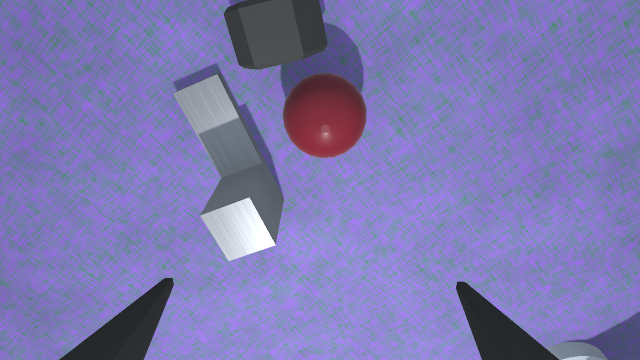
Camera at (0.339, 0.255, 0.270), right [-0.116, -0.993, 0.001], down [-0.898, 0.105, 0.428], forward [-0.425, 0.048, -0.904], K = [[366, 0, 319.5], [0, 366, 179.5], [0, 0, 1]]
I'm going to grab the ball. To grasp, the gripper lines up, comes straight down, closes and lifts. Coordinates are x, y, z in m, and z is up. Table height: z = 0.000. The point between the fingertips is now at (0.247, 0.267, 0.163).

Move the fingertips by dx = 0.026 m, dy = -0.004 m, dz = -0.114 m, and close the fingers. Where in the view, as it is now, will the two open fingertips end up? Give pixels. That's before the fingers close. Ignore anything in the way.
(234, 124) and (403, 126)

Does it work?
No.
